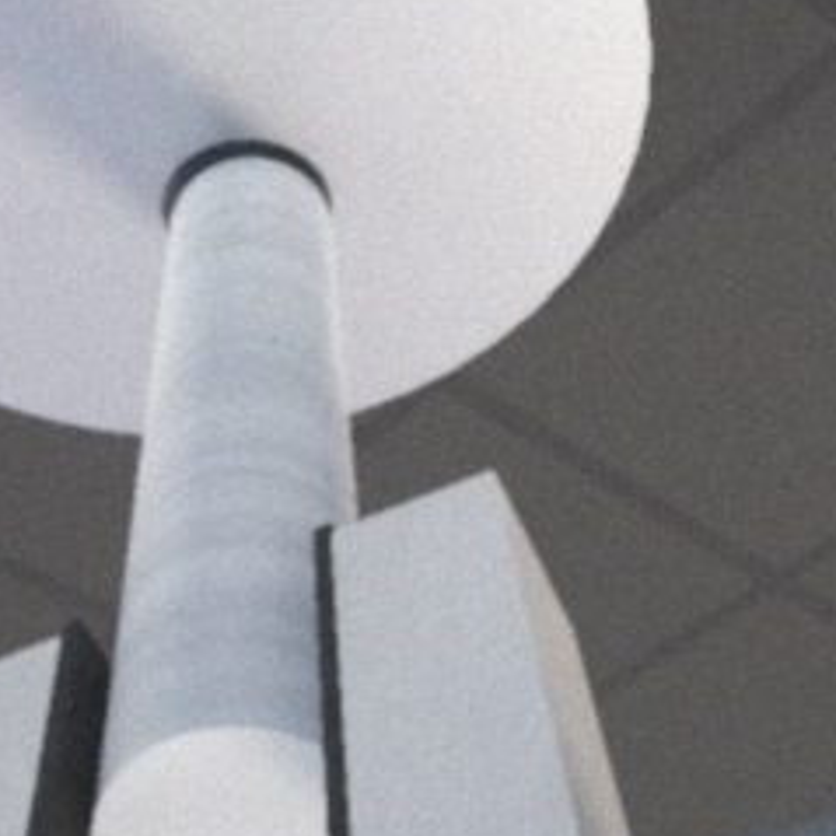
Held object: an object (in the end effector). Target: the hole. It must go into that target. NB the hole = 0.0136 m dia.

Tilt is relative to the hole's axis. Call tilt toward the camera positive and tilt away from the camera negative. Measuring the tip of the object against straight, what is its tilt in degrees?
-14°
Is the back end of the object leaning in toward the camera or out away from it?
toward
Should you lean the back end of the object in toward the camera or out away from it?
away
